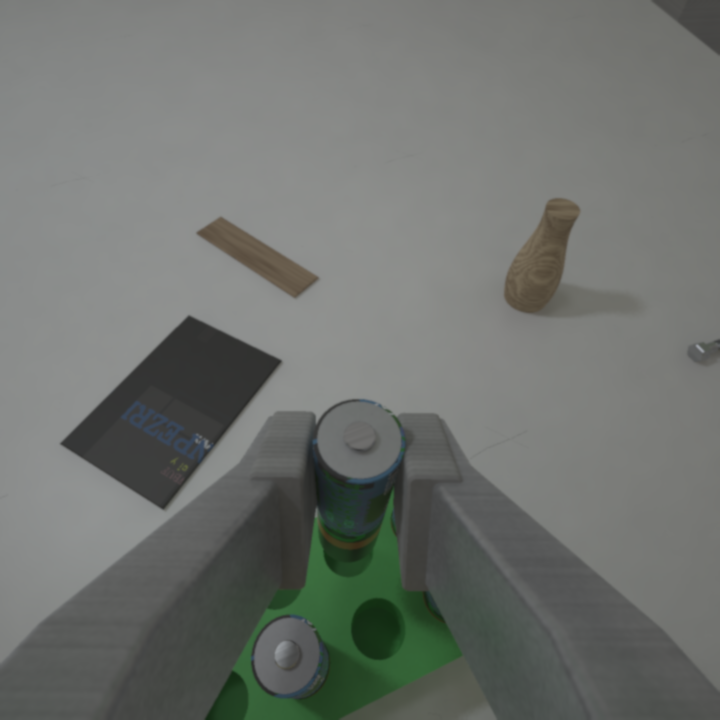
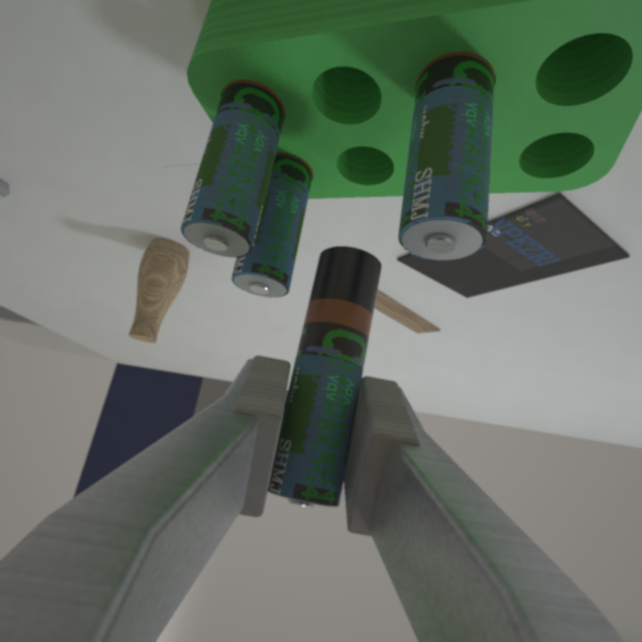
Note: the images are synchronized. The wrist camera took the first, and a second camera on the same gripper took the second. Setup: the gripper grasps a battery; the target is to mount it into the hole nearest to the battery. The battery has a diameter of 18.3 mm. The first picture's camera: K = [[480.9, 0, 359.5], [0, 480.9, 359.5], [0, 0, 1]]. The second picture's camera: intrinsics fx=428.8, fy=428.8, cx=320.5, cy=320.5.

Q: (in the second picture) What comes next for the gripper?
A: Swing the battery's rear end 2° to the right, pivoting on its tip. Shift the battery 3.1 mm away from the viewer. Then guide it straight in.
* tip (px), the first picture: (348, 531)
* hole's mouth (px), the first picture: (348, 550)
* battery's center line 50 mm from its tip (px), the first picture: (355, 467)
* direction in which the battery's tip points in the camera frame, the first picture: [-0.05, 0.57, 0.82]
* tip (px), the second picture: (350, 261)
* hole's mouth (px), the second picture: (365, 167)
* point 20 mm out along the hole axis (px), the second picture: (356, 220)
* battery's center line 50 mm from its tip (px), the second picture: (314, 436)
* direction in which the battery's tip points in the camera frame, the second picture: [0.20, -0.93, 0.32]
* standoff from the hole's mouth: 35.7 mm
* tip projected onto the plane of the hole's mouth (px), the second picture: (366, 160)
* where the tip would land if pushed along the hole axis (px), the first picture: (348, 558)
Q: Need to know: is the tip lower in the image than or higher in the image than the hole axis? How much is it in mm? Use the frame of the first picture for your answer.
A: lower, 3.1 mm
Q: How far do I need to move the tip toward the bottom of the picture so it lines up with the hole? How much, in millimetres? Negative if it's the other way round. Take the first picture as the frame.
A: -3.1
